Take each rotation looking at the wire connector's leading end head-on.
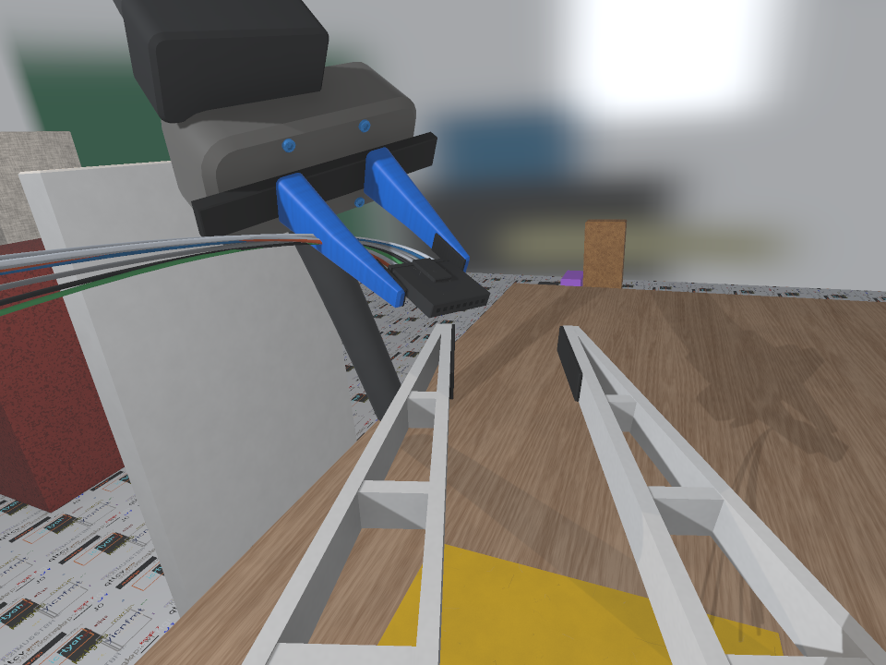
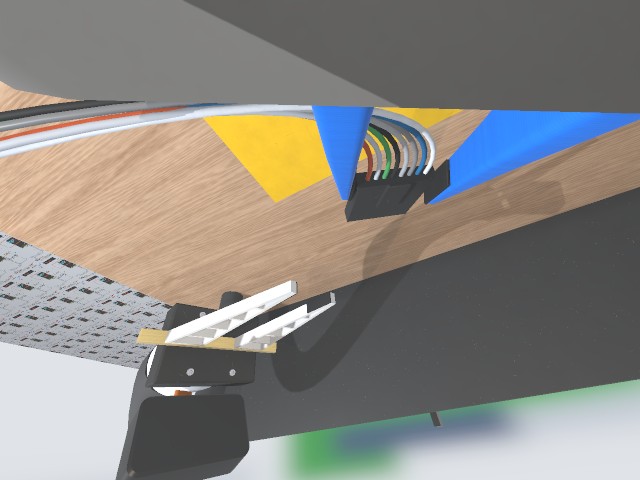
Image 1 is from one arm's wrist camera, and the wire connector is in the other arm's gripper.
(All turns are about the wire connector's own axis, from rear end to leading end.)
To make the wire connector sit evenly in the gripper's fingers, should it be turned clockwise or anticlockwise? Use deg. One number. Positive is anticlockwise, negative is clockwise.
14.3

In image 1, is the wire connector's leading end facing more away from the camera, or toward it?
Toward

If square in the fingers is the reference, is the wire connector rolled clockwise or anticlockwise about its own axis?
Clockwise
